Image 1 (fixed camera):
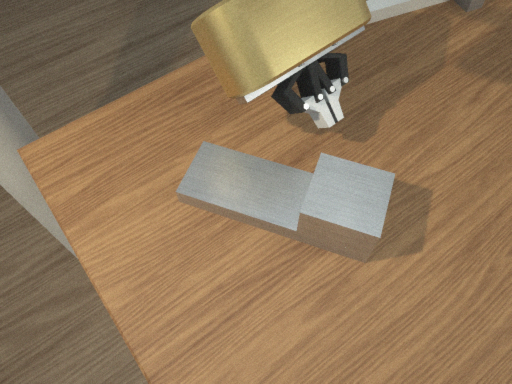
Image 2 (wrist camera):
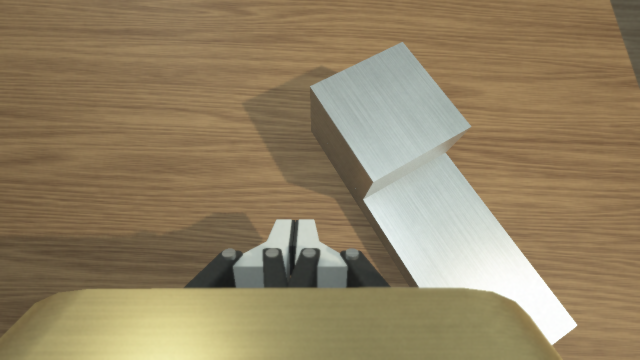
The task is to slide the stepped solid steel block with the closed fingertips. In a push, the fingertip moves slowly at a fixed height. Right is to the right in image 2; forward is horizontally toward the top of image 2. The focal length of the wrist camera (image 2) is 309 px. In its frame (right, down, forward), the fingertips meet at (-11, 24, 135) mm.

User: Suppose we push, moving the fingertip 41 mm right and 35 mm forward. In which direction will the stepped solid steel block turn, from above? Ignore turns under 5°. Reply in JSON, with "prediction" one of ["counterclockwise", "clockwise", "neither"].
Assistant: {"prediction": "clockwise"}
